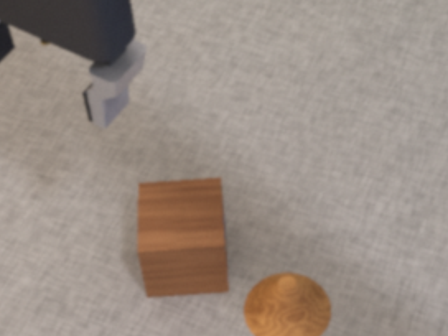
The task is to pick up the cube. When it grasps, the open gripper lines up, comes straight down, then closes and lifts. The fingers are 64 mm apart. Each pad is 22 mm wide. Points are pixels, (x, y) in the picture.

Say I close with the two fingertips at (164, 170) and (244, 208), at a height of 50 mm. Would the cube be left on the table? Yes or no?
Yes
